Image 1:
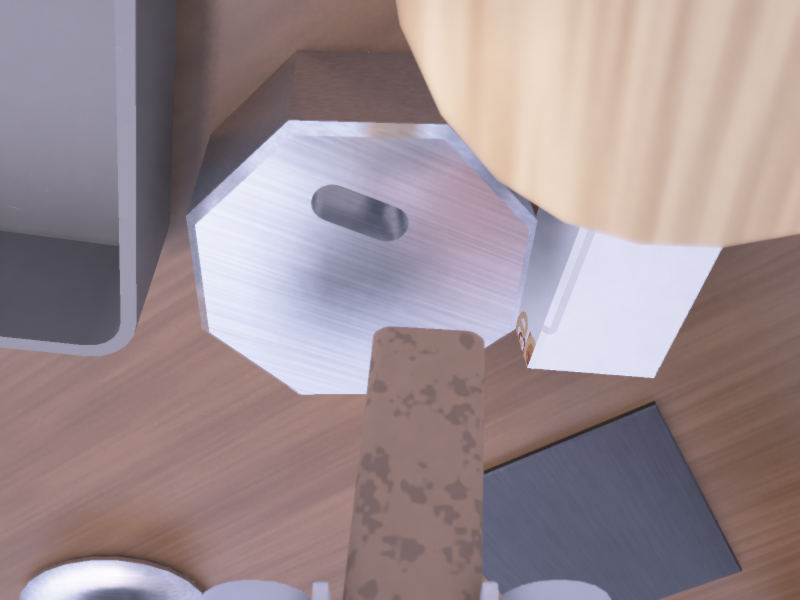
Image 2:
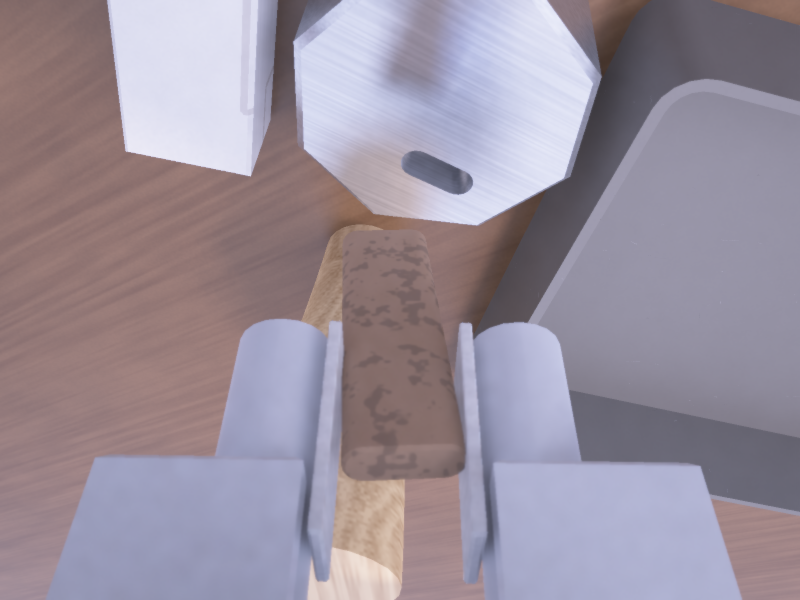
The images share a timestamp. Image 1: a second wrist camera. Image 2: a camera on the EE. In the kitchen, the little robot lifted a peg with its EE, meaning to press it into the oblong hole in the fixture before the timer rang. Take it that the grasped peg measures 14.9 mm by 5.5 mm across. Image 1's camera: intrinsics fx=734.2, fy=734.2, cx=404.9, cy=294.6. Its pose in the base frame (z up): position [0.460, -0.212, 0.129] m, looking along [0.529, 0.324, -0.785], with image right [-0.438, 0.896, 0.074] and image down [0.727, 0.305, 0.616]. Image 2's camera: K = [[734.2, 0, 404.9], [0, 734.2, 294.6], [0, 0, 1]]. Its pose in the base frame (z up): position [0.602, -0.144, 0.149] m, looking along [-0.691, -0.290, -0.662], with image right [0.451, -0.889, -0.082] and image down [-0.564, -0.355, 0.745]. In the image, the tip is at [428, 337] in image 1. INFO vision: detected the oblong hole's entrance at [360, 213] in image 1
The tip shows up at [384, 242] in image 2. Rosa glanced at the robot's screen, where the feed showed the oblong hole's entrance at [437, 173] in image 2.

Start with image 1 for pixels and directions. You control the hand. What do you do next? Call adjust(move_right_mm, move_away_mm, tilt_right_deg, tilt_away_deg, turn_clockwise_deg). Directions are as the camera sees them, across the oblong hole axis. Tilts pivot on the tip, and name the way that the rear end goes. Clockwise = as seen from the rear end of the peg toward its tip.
adjust(-8.0, -4.6, 9, -16, 26)

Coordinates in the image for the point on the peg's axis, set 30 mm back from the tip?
[414, 568]

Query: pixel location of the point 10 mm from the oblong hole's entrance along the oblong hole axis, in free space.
[362, 250]

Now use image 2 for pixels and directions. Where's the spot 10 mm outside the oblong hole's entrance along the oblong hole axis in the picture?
[434, 205]

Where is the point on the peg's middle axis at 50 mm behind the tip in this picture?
[402, 438]

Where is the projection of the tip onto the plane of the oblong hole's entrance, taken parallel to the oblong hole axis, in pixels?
[397, 154]

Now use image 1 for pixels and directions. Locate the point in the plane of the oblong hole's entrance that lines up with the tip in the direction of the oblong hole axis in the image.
[413, 233]

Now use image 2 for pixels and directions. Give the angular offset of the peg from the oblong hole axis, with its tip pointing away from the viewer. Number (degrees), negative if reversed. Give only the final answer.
17
